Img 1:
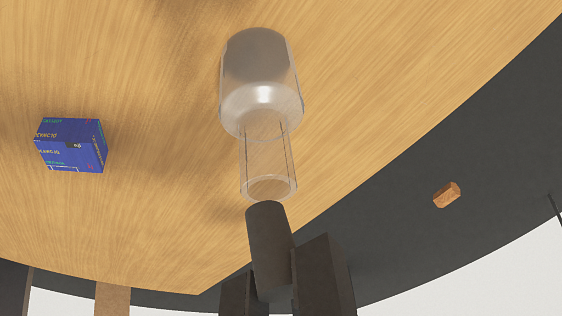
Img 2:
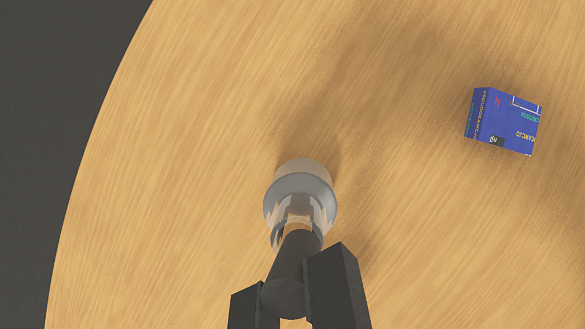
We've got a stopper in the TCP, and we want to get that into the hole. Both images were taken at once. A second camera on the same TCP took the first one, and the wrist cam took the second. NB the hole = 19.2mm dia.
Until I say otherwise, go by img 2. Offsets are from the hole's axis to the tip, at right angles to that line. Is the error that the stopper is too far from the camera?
No
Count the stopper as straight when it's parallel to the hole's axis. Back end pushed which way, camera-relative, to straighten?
Toward the camera.
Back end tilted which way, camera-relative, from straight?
Away from the camera.
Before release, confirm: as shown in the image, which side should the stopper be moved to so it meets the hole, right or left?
Left
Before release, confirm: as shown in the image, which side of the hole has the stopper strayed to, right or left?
Right
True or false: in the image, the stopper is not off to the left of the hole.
True
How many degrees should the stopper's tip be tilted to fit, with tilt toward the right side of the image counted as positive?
-6°
